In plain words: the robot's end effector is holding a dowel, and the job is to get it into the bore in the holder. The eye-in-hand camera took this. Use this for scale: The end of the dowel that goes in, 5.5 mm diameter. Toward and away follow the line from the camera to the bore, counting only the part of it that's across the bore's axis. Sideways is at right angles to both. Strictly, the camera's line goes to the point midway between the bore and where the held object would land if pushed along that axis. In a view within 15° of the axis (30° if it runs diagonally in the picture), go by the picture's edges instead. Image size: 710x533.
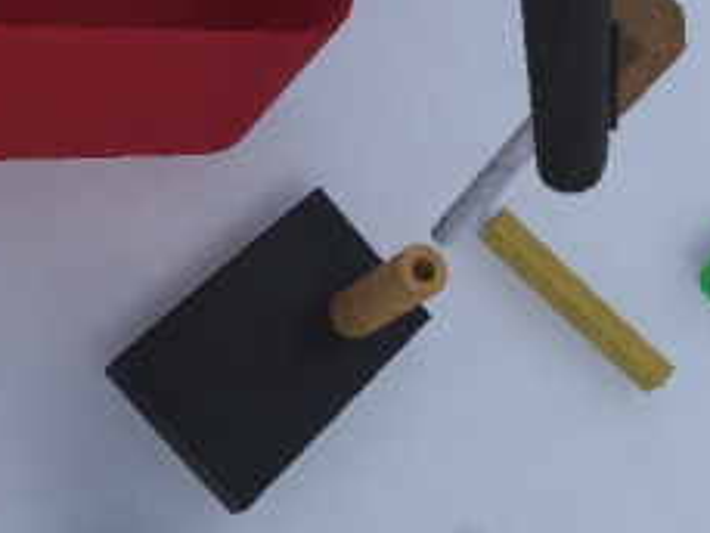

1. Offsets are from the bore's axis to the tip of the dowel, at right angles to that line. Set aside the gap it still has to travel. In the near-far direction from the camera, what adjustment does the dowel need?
Move it farther from the camera.
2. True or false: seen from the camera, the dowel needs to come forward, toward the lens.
False
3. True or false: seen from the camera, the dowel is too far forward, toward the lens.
True
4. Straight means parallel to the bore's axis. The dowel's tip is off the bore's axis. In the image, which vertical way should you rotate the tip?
Up
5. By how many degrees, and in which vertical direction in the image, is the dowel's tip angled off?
10° down
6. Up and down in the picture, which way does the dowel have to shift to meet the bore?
Down
